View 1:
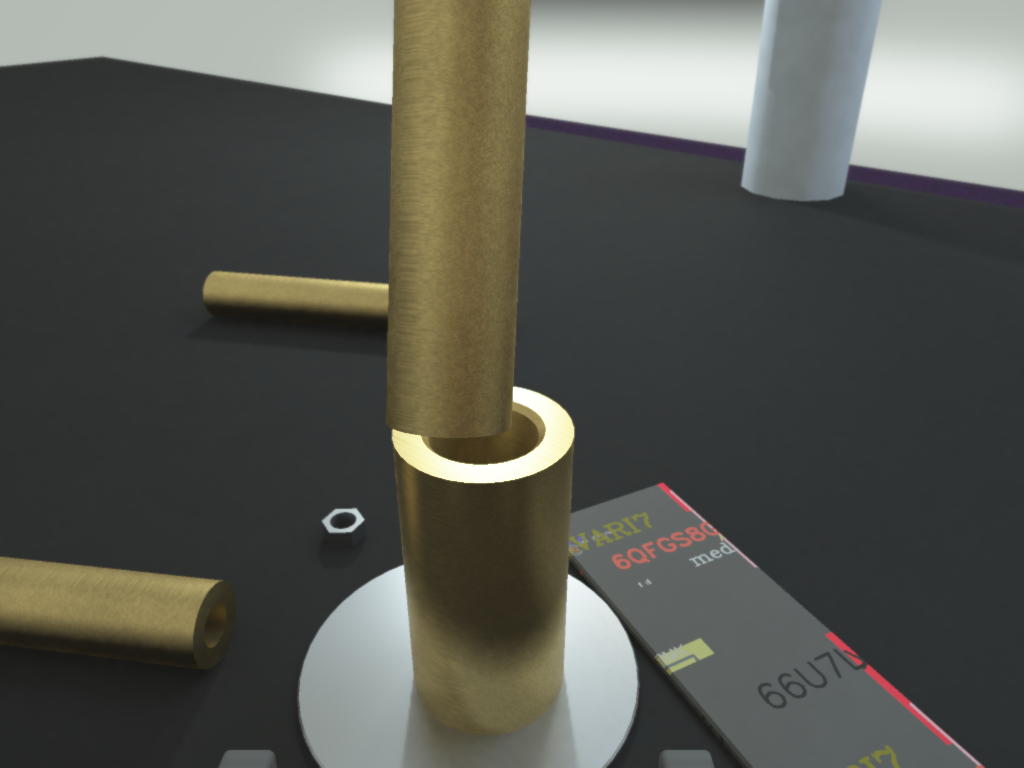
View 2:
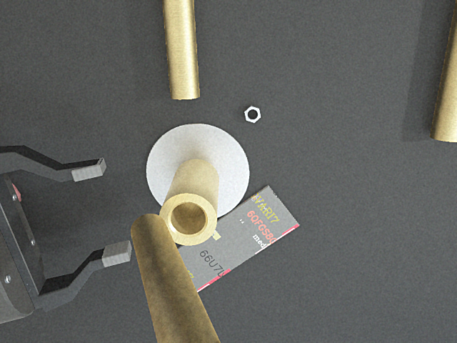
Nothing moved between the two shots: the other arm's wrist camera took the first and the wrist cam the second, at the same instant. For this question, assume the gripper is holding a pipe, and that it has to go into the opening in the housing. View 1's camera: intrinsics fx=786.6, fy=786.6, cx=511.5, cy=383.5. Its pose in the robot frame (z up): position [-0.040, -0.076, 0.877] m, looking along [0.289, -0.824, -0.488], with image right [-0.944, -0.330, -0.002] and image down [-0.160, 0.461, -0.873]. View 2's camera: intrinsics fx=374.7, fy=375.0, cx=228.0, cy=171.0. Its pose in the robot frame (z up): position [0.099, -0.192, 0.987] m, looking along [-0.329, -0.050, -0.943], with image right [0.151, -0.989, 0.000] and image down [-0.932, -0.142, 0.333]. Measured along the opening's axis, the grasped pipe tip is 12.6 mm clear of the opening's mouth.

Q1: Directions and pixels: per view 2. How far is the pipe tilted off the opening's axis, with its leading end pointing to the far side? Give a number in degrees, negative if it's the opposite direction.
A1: 8
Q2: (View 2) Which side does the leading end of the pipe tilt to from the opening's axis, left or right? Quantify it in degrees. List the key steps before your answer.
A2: Leading end at [148, 229]
50 mm back along its center line: [168, 285]
If it were straight, that would be at [123, 291]
The difference has a component of 40.9 px right
At about 2.57 px/mm, that's 40.9 / 2.57 = 15.9 mm
Its tail end leans asin(15.9 / 50) = 19° that way, so its leading end points left
Answer: 19° left
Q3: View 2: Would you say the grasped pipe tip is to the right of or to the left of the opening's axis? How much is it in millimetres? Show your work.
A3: Leading end at [148, 229], opening at [187, 220]
Gap along the axis ≈ 12.6 mm
Pushed straight in, it lands at [153, 218]
Its miss has a component of 33.2 px left
Scale that way ≈ 1.84 px/mm
Offset = 33.2 / 1.84 = 18.0 mm
Answer: 18.0 mm left
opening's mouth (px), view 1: [483, 428]
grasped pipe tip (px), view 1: [449, 423]
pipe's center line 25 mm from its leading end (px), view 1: [454, 250]
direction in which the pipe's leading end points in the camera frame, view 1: [-0.04, 0.99, 0.16]
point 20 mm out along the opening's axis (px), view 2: [183, 238]
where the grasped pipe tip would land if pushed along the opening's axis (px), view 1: [452, 492]
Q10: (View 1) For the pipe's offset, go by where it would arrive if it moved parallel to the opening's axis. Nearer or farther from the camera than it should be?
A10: nearer
